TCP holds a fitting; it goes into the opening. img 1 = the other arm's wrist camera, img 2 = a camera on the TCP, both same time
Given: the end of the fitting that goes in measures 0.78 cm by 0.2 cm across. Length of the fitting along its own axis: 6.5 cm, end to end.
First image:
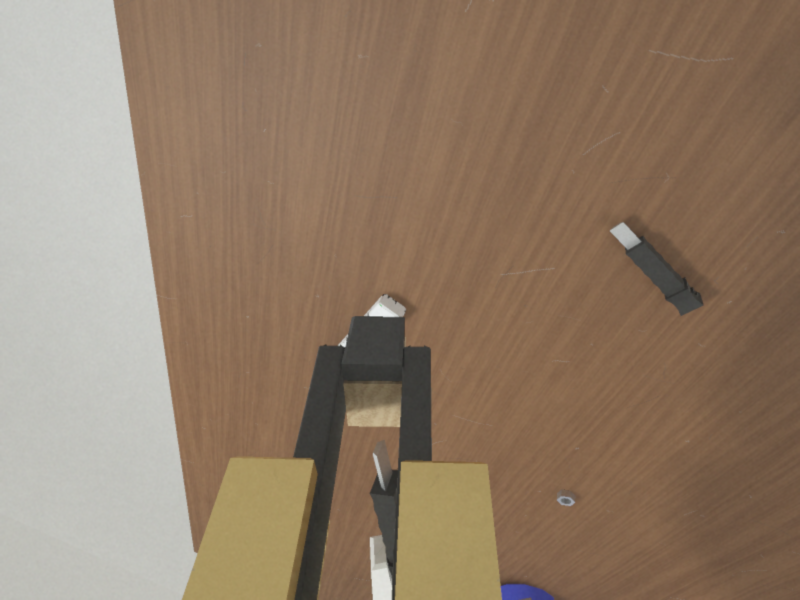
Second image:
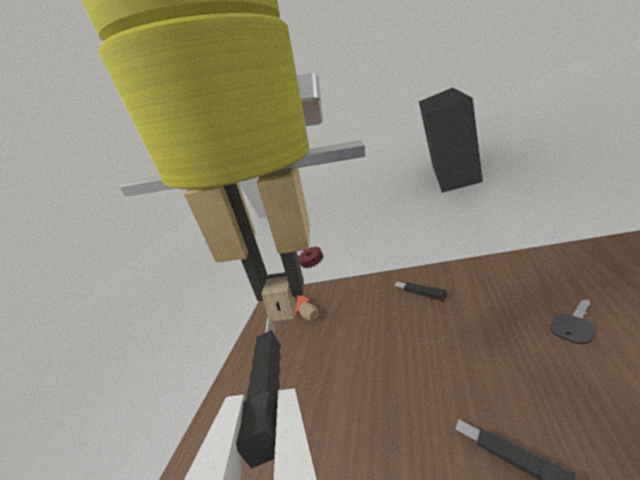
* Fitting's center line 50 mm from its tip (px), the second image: (262, 405)
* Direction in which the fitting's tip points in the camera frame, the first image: [-0.16, -0.88, -0.45]
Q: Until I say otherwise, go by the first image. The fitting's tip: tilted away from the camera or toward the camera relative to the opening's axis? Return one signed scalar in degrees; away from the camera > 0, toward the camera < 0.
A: 5
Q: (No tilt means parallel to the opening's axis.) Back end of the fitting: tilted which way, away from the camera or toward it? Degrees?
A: Toward the camera, 5°
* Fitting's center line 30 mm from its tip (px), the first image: (393, 511)
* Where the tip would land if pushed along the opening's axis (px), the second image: (275, 303)
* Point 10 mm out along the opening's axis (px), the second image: (275, 317)
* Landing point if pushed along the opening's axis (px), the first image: (375, 406)
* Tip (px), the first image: (377, 447)
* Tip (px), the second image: (270, 322)
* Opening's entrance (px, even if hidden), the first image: (378, 400)
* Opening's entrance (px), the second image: (278, 306)
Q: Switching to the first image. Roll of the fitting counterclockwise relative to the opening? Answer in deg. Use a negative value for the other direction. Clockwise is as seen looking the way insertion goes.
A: 13
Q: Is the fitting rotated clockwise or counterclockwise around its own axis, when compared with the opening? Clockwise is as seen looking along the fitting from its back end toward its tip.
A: Counterclockwise
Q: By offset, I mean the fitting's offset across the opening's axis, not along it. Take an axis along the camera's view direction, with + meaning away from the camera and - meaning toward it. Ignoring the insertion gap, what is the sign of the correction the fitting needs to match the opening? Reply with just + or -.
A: +
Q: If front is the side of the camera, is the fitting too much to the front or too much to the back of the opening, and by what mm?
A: Too much to the front, 2.7 mm.
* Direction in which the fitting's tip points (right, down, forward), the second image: [-0.13, -0.30, 0.95]
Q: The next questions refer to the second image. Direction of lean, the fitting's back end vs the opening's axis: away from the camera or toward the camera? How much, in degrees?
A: Toward, 7 degrees
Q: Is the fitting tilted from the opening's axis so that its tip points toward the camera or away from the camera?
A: Away
